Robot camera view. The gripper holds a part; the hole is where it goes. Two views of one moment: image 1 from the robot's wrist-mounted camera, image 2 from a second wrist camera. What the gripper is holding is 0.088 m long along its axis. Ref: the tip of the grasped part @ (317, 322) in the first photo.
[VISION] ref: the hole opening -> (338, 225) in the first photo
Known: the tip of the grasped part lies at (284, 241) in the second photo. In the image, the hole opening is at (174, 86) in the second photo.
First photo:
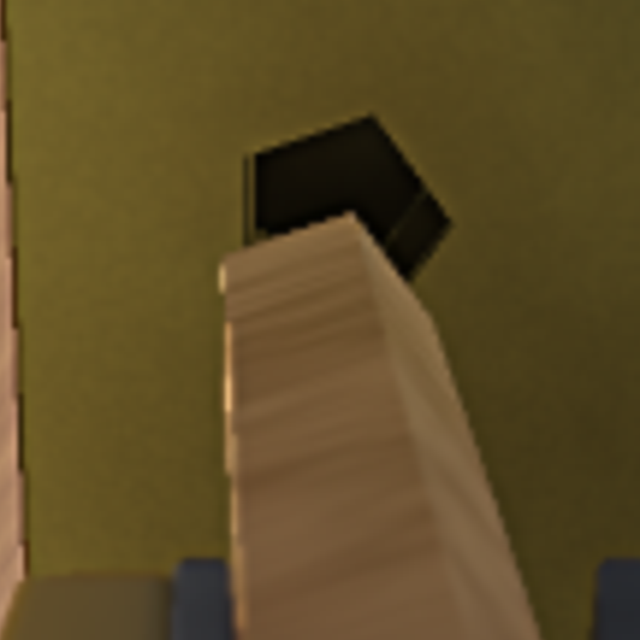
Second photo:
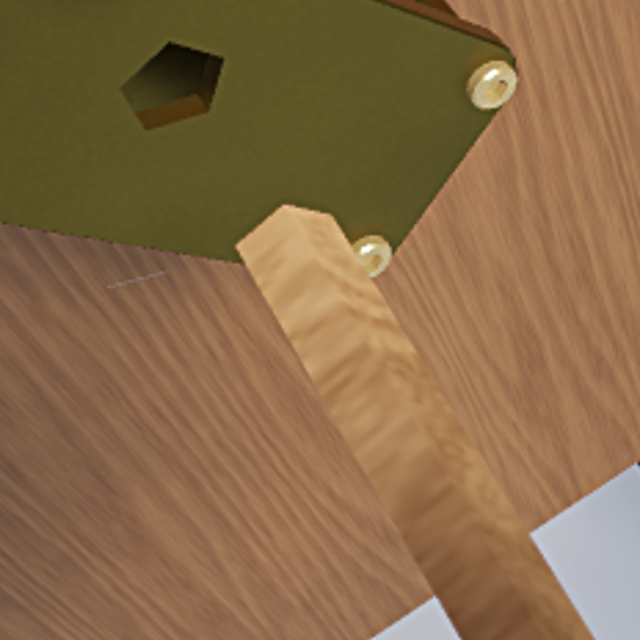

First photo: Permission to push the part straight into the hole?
No. Swing the part's tail end 3° left, pivoting on its tip. Move the part 0.9 mm right. Then slide it straight in.
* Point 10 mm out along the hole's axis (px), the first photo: (337, 257)
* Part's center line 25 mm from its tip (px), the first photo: (338, 440)
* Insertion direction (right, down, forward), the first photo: [-0.02, -0.34, 0.94]
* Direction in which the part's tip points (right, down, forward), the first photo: [-0.06, -0.34, 0.94]
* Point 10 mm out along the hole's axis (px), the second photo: (210, 141)
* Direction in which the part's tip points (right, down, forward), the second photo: [-0.51, -0.71, 0.49]
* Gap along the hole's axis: 27.8 mm
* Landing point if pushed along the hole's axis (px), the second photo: (178, 80)
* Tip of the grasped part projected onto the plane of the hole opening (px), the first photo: (322, 224)

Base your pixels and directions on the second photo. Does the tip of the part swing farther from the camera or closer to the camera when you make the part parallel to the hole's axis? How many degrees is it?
1° farther
